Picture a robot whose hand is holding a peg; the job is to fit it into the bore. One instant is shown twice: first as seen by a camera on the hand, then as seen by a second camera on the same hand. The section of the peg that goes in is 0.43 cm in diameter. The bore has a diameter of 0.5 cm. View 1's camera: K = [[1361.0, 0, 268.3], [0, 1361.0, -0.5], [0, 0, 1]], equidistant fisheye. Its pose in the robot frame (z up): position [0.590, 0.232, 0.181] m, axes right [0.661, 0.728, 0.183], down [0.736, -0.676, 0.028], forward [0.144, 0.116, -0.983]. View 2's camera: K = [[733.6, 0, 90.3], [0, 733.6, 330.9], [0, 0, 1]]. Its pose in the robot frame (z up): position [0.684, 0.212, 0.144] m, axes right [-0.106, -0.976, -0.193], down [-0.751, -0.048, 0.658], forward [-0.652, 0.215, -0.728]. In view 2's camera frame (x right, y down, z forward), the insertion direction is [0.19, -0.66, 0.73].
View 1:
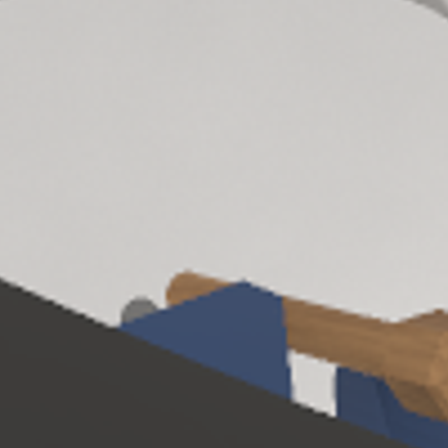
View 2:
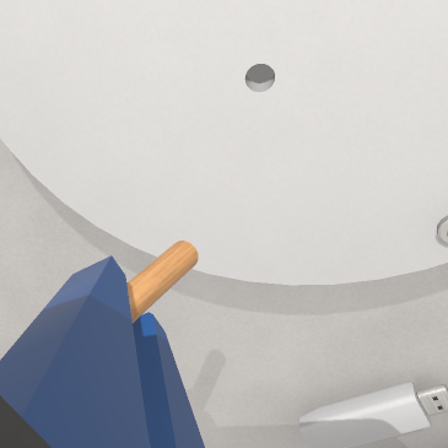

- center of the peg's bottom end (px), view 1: [186, 294]
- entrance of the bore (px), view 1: [141, 317]
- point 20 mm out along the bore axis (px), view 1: [158, 364]
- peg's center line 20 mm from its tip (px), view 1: [307, 328]
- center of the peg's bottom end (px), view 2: [184, 254]
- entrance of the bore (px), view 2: [260, 78]
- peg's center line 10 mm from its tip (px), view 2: [152, 282]
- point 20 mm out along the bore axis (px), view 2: [256, 132]
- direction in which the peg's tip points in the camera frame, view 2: [0.51, -0.44, 0.73]
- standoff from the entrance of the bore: 39.3 mm
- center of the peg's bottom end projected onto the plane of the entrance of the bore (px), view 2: [206, 127]
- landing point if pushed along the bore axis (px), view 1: [146, 216]
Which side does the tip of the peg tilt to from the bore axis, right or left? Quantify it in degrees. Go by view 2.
20 degrees right
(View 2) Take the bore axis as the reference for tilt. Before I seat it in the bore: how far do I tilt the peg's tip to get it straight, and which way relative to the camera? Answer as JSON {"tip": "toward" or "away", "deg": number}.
{"tip": "toward", "deg": 10}
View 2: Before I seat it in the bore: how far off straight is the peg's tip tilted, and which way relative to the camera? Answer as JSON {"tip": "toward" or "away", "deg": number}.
{"tip": "away", "deg": 10}
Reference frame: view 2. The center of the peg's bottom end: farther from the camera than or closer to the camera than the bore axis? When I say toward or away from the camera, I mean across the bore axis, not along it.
farther
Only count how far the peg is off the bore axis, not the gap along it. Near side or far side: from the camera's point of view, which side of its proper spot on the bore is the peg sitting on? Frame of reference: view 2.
Far side
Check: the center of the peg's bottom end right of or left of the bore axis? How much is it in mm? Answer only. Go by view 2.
8.2 mm left
